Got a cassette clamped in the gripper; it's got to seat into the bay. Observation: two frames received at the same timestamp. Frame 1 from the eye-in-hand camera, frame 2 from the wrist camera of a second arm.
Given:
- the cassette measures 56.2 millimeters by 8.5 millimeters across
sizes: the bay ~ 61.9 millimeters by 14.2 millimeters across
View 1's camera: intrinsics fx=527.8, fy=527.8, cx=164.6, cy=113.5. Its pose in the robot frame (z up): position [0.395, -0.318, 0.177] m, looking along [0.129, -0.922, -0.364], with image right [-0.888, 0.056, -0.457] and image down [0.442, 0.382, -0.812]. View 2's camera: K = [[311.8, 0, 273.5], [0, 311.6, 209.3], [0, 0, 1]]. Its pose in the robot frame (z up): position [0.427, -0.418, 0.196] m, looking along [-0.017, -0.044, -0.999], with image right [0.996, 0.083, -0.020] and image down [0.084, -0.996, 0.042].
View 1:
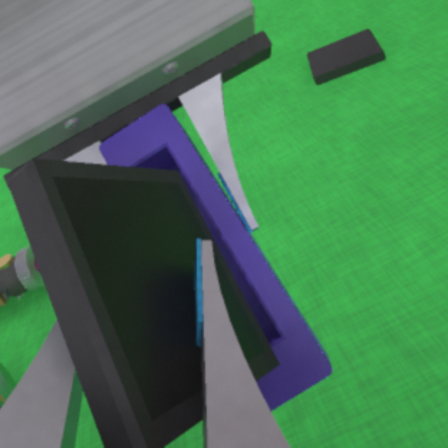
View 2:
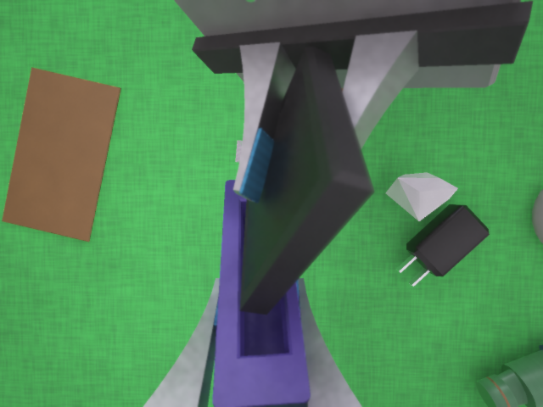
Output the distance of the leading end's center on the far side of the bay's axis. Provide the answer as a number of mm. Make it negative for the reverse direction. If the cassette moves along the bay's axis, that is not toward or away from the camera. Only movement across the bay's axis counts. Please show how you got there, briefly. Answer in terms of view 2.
View 2: leading end at x=254, y=239, bay at x=260, y=261
View 1: leading end at x=215, y=266, bay at x=197, y=246
Let g be the gap along the axis, d the offset away from view 2's camera, and s the offset to the right in view 2
s ≈ -1.8 mm
In view 2 it looks 8.1 mm out along the axis: 0.55 g + 0.84 d + 0.01 s = 8.1
In view 1 it looks -6.5 mm out along the axis: 0.21 g - 0.8 d + 0.56 s = -6.5
Solving: g = 3.1 mm, d = 7.7 mm
Final answer: 7.7
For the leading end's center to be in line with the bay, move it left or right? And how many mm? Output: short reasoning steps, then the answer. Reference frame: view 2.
Leading end at x=254, y=239, bay at x=260, y=261
Gap along the axis ≈ 3.1 mm
Pushed straight in, it lands at x=254, y=244
Its miss has a component of 5.1 px left
Scale that way ≈ 2.78 px/mm
Offset = 5.1 / 2.78 = 1.8 mm
Final answer: right, 1.8 mm
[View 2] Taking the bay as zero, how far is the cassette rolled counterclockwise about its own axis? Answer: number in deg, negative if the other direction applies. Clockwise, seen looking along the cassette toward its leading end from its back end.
-3
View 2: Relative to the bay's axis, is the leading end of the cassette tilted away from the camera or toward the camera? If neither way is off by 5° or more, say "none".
none
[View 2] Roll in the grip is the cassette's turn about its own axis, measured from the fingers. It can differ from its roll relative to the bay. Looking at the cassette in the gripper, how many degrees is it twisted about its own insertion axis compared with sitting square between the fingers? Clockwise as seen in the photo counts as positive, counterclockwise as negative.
-33°
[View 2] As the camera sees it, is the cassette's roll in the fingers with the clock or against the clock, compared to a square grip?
against the clock
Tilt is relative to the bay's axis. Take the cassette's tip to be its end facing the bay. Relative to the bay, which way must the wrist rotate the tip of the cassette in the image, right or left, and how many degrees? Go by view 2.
Right, 20 degrees
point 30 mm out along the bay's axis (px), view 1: x=171, y=235
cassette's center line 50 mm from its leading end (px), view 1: x=95, y=293
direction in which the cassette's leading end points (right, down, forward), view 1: [0.54, 0.14, 0.83]
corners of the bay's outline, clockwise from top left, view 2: x=240, y=200, x=274, y=198, x=289, y=352, x=239, y=355
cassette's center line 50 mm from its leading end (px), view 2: x=317, y=127
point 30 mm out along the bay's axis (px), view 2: x=258, y=203
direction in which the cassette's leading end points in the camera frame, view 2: [-0.36, 0.62, 0.69]
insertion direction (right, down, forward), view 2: [-0.01, 0.68, 0.74]
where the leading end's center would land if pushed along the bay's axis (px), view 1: x=217, y=267
